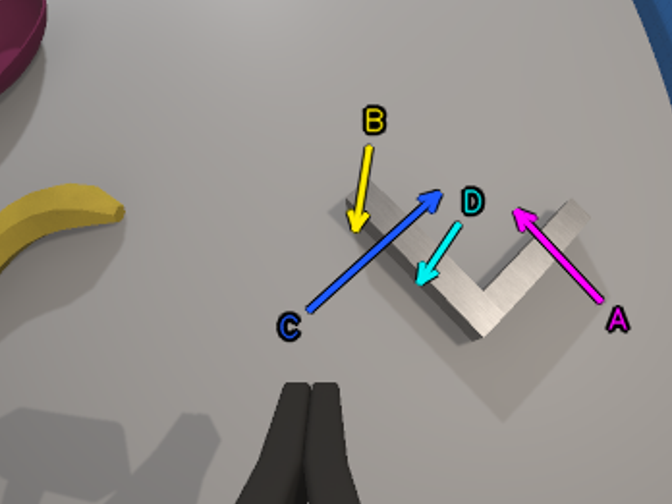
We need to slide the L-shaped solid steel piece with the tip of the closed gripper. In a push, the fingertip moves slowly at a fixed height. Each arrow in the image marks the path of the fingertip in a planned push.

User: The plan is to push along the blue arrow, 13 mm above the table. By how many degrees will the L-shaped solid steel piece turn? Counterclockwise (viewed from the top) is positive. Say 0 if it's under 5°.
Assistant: -35
